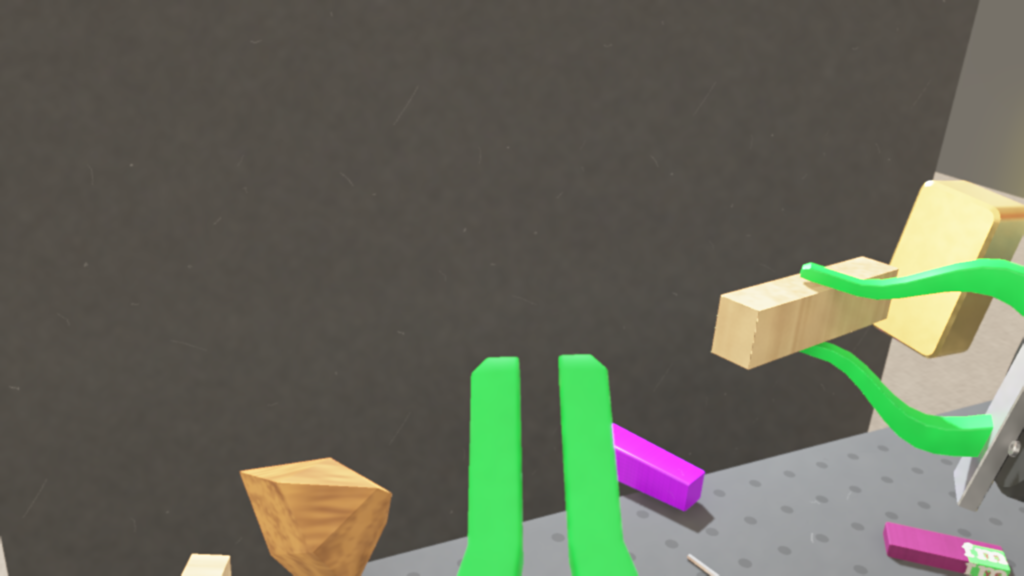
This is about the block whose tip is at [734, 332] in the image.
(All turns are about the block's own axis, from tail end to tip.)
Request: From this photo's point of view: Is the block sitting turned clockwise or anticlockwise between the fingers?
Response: anticlockwise
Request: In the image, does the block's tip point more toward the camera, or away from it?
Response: toward
